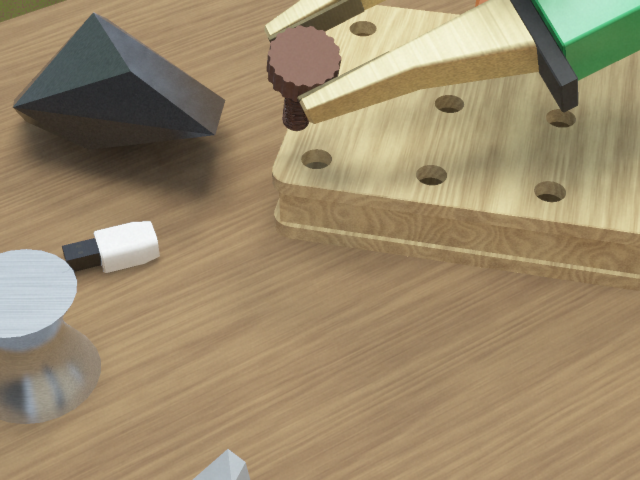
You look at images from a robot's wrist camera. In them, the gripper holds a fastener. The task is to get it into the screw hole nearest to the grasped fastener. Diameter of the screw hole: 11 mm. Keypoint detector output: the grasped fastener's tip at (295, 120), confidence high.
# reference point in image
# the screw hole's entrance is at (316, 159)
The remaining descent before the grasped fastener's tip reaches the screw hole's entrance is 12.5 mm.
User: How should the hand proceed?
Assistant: Swing the fastener's tail end 5 deg left and 20 deg away from the camera, pivoting on its tip. Shift the fastener 0.7 cm right and 0.7 cm toward the camera. Then push it straight in.
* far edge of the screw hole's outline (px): (316, 149)
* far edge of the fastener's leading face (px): (296, 108)
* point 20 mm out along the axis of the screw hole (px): (315, 114)
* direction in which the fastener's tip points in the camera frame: [-0.09, 0.44, 0.89]
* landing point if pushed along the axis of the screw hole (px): (296, 147)
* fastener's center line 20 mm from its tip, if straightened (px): (294, 74)
